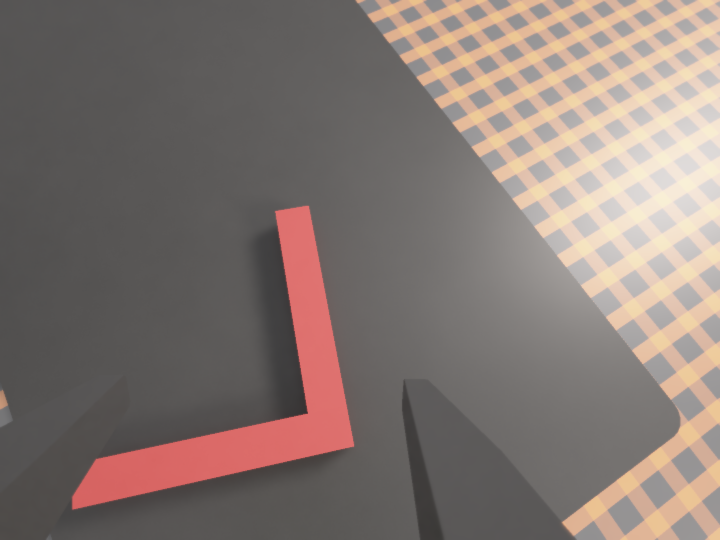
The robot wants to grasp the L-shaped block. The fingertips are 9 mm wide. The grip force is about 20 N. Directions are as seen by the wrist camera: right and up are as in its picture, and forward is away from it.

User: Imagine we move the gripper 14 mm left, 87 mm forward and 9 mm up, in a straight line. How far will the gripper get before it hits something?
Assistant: All the way
